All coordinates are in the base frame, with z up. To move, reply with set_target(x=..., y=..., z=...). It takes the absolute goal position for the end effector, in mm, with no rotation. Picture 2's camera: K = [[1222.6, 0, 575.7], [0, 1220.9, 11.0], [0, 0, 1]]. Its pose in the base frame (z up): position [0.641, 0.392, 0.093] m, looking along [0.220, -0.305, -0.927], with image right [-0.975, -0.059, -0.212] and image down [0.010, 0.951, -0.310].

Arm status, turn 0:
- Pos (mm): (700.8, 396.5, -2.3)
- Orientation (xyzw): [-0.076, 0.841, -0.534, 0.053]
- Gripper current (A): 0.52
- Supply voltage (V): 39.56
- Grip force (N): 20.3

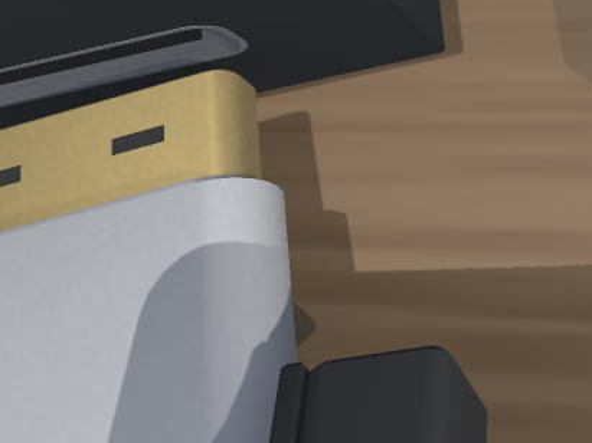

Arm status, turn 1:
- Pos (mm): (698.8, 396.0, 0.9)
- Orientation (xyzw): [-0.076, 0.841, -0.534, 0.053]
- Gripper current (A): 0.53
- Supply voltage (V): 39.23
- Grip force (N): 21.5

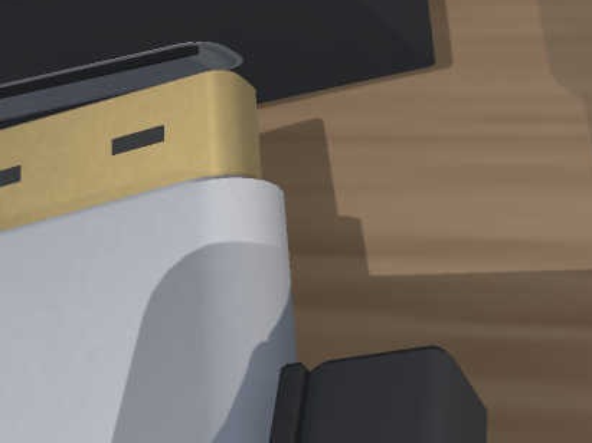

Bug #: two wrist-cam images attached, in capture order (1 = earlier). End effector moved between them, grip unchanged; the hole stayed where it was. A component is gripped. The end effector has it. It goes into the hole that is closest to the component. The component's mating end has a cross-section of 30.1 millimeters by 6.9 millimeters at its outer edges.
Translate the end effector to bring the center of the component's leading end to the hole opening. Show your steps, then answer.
Now at (698.8, 396.0, 0.9)
Move by (2.1, -3.0, 0.8)
x: 698.8 + 2.1 = 700.9
y: 396.0 - 3.0 = 393.0
z: 0.9 + 0.8 = 1.7
Answer: set_target(x=700.9, y=393.0, z=1.7)
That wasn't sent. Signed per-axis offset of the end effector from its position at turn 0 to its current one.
(-2.0, -0.5, 3.2)
